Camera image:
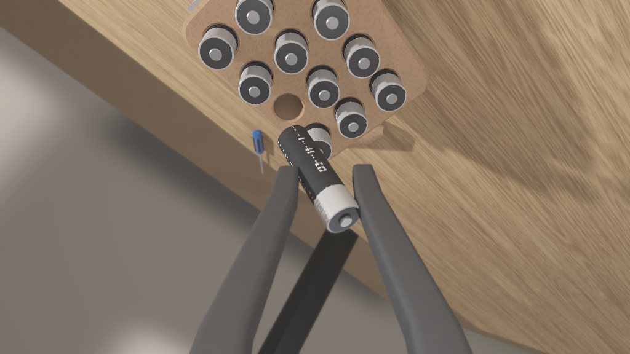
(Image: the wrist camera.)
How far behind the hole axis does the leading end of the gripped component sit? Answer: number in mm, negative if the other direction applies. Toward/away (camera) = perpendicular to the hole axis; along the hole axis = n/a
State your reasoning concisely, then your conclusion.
Tip at [292, 137], hole at [288, 108]
Gap along the axis ≈ 26.4 mm
Pushed straight in, it lands at [291, 110]
Its miss has a component of 1.9 px away from the viewer
Scale that way ≈ 1.8 px/mm
Offset = 1.9 / 1.8 = 1.1 mm
So: 1.1
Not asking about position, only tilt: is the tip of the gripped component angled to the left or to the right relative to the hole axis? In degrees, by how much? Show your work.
Tip at [292, 137]
50 mm back along its center line: [344, 220]
If it were straight, that would be at [294, 215]
The difference has a component of 51.6 px to the right
At about 2.84 px/mm, that's 51.6 / 2.84 = 18.2 mm
Its rear end leans asin(18.2 / 50) = 21° that way, so its tip points to the left
So: left, 21°
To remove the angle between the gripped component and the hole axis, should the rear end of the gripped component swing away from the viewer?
no
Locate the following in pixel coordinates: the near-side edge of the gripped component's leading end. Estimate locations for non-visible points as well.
[292, 125]
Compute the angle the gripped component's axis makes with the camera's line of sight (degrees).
45°
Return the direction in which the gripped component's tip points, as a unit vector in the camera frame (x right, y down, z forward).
[-0.42, -0.66, 0.62]
